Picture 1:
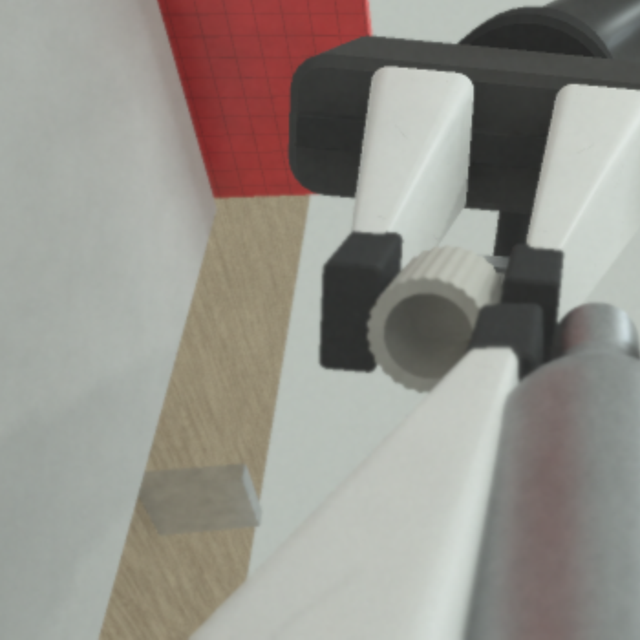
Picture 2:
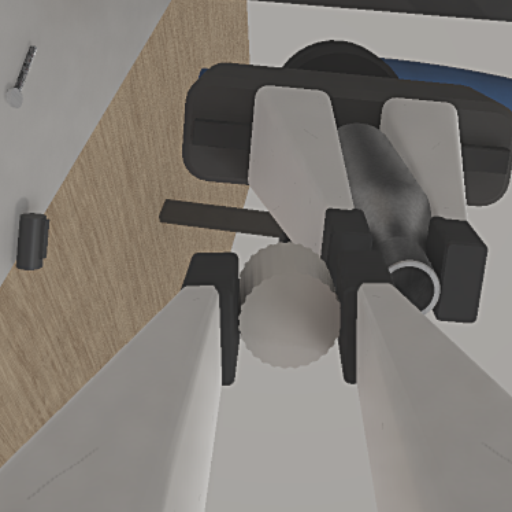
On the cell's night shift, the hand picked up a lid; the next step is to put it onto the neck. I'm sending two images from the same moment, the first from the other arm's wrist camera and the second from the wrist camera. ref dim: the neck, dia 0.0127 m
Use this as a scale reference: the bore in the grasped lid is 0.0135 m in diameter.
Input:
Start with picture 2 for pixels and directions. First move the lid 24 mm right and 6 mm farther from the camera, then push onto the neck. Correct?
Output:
Not yet. Swing the lid's back end 5° left, pivoting on its leading end. Then make that move, and guide it straight on.
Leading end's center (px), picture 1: (428, 336)
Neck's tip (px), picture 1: (595, 342)
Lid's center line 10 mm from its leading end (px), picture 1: (445, 309)
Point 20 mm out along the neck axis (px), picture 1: (595, 289)
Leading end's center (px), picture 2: (284, 286)
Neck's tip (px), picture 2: (408, 290)
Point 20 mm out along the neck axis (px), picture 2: (429, 344)
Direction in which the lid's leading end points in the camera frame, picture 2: [-0.08, -0.19, 0.98]
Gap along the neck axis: 1 mm
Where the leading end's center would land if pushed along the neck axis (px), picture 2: (284, 284)
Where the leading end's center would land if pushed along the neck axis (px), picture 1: (427, 339)
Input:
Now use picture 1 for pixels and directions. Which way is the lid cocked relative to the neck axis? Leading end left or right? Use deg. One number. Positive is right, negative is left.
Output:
-5
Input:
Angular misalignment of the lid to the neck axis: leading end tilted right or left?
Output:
Left
